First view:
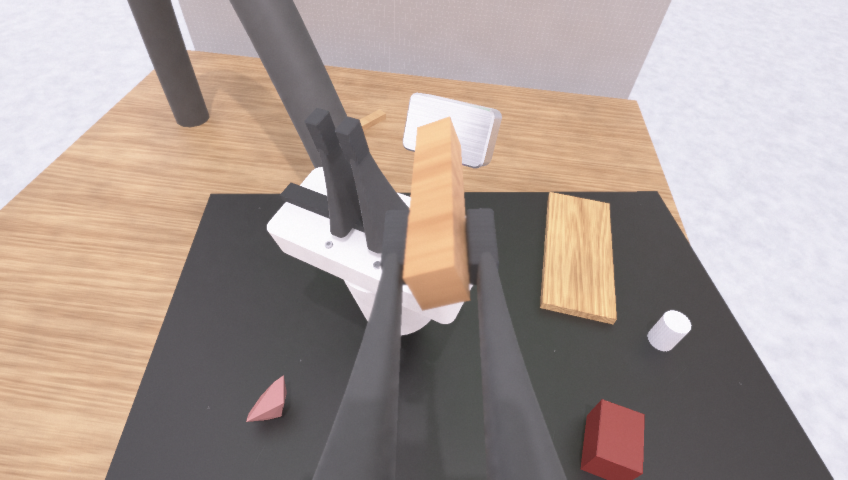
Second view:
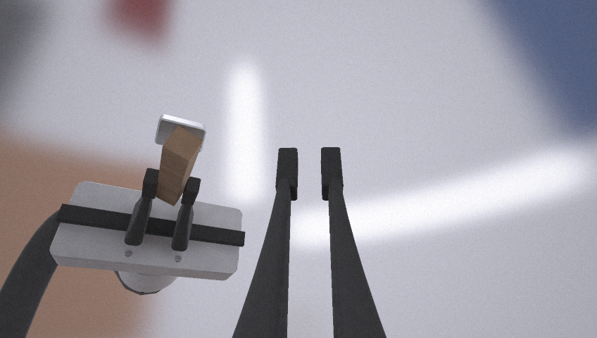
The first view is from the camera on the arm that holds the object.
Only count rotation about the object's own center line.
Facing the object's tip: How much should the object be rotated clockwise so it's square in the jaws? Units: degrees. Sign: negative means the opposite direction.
-19

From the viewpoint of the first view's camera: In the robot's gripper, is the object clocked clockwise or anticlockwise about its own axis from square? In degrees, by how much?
19° anticlockwise

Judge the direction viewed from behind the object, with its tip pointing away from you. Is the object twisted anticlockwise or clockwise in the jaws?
Anticlockwise

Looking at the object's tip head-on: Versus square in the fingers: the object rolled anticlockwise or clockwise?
Clockwise
